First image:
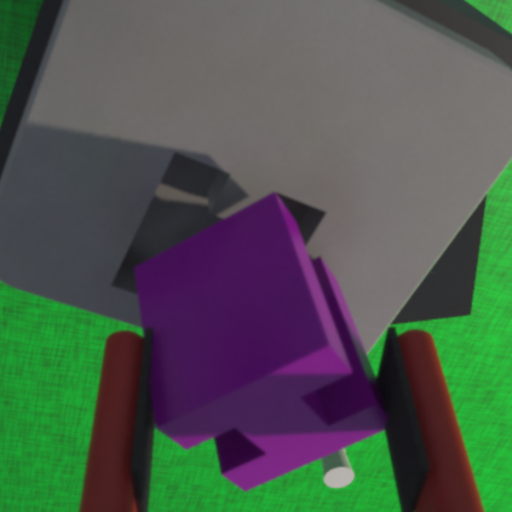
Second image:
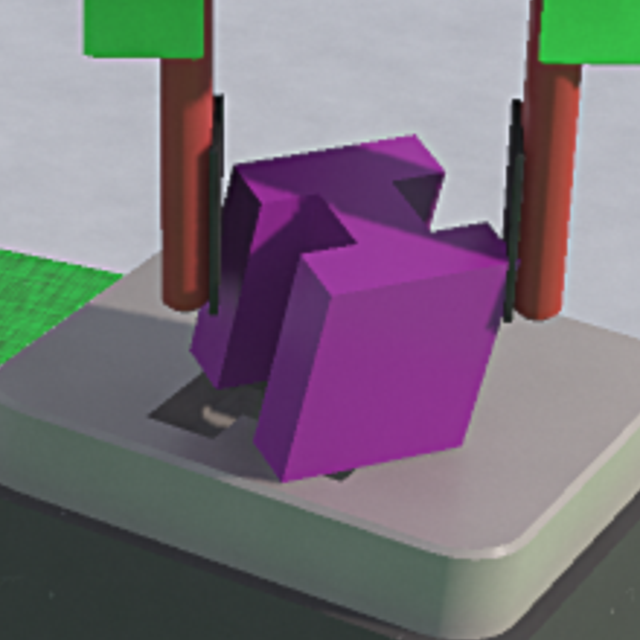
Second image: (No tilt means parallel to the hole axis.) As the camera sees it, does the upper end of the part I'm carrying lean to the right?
Yes
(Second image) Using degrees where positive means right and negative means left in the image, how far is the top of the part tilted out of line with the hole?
6°
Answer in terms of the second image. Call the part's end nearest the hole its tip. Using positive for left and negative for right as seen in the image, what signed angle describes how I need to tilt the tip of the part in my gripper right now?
-6°
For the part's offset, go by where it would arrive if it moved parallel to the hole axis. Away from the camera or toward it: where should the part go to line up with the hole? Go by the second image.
Away from it
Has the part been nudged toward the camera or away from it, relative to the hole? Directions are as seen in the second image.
Toward it
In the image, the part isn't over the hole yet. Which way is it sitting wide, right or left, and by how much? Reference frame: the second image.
Right, 5.0 mm
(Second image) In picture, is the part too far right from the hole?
Yes
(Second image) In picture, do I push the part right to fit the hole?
No
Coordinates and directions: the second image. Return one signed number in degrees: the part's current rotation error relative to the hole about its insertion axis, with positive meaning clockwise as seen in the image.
34
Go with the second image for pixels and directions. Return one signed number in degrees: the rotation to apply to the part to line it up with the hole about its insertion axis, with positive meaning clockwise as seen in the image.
-34
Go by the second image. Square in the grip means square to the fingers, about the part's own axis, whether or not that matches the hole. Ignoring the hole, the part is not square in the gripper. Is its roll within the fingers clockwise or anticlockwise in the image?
Anticlockwise
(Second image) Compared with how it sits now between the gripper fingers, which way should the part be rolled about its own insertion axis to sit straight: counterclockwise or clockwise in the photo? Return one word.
clockwise
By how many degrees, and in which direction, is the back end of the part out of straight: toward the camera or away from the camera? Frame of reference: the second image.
12°, toward the camera
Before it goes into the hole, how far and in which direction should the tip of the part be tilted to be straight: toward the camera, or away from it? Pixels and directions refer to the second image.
12° toward the camera
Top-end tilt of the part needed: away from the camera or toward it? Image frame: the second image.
The top end needs tilting 12° away from the camera.
